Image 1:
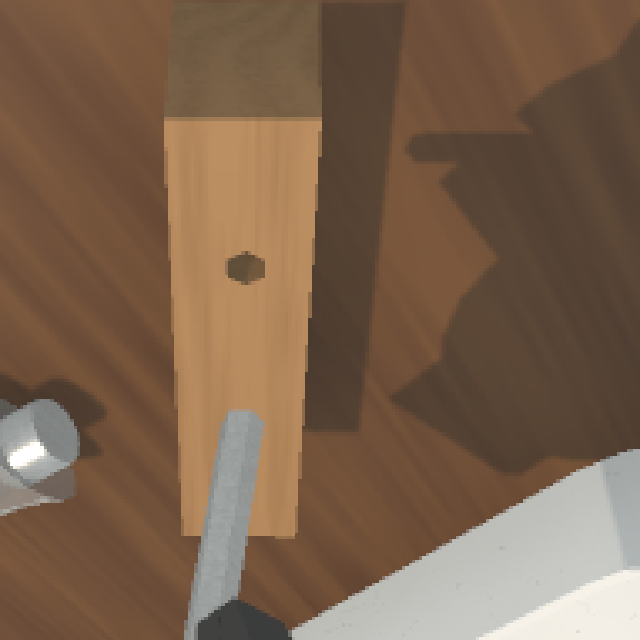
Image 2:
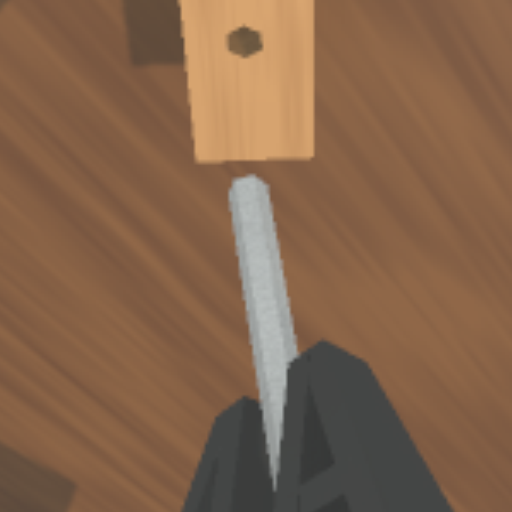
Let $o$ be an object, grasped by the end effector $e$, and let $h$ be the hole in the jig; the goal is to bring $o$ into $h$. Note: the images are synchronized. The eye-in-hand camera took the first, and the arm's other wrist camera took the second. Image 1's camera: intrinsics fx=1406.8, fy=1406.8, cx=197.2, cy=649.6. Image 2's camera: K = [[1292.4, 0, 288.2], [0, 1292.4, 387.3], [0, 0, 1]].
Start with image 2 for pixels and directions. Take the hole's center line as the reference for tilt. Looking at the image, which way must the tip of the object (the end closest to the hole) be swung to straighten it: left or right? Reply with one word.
right
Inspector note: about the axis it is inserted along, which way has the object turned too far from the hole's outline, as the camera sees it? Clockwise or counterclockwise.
clockwise
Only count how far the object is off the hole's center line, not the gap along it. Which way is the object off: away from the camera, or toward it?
away
